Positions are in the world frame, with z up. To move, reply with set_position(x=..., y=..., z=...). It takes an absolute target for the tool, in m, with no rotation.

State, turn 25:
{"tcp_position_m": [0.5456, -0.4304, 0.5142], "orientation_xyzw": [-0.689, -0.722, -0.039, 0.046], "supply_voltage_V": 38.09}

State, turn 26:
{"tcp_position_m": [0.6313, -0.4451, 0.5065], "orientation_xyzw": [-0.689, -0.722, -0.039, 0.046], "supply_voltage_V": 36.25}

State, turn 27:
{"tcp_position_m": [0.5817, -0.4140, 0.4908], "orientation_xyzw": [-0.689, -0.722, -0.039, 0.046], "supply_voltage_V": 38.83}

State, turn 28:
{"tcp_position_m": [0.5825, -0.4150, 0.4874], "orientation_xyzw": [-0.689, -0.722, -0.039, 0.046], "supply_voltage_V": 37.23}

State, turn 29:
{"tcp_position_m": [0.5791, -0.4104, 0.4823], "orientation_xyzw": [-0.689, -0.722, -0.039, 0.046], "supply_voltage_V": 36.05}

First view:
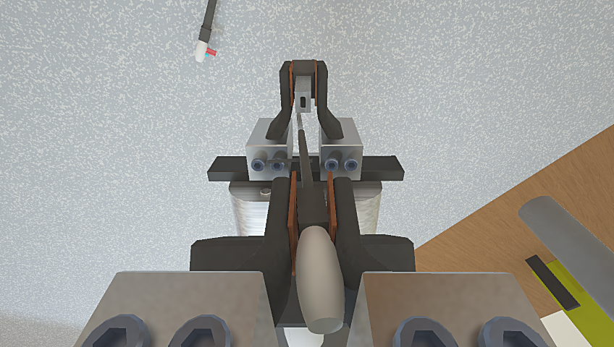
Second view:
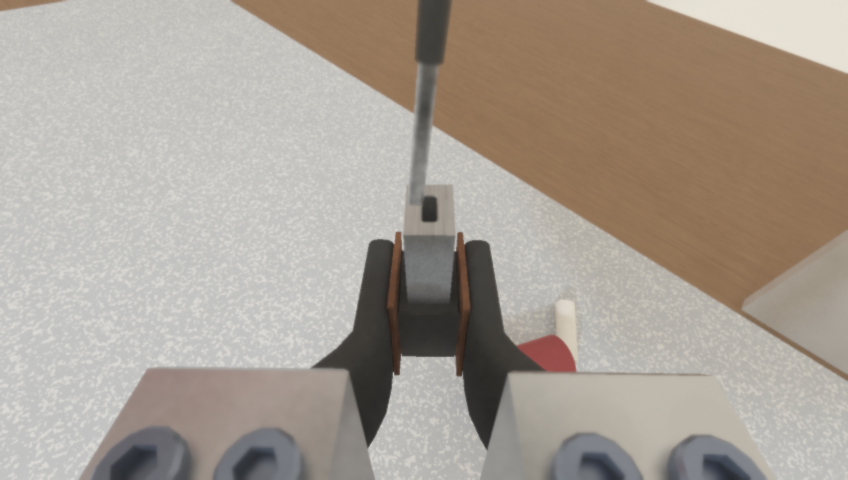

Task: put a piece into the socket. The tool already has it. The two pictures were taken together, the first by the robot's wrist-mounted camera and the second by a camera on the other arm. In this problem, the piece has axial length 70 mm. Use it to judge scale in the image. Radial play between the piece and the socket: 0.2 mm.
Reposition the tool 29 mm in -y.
set_position(x=0.5791, y=-0.4394, z=0.4823)
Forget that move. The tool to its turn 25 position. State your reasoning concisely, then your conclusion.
Now at [0.5791, -0.4104, 0.4823]
Move by [-0.0335, -0.0200, 0.0319]
x: 0.5791 - 0.0335 = 0.5456
y: -0.4104 - 0.0200 = -0.4304
z: 0.4823 + 0.0319 = 0.5142
=> set_position(x=0.5456, y=-0.4304, z=0.5142)
